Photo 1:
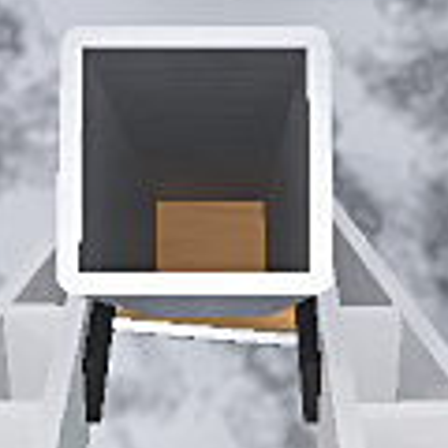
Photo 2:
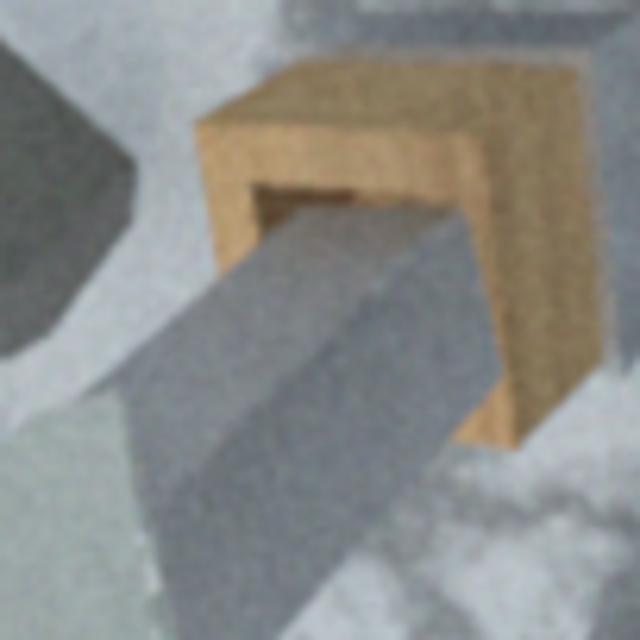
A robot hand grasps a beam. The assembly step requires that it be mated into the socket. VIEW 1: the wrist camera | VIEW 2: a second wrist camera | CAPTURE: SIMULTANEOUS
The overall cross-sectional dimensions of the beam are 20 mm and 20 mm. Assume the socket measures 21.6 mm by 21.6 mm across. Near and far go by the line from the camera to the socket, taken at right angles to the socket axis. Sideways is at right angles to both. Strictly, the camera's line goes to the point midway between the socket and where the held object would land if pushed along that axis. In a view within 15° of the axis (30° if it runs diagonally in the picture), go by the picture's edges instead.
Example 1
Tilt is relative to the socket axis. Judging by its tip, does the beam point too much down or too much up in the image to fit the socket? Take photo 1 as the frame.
up
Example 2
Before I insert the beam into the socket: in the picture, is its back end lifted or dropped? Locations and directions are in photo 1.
Dropped
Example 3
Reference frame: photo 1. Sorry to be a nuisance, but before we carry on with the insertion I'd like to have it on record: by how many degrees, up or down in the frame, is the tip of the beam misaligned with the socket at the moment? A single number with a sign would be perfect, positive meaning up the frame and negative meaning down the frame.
+2°
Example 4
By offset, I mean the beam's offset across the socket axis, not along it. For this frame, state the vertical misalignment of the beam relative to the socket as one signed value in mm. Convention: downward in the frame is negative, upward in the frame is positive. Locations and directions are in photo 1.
-6.8 mm
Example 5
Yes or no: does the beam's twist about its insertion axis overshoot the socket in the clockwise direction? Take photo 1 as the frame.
No
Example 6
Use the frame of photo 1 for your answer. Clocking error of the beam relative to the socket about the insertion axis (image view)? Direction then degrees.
CCW 5 deg
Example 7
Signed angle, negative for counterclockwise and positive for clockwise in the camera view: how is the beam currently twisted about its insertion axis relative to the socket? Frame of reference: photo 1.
-5°
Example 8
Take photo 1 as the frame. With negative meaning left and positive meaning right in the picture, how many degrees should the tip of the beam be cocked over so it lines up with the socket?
-3°
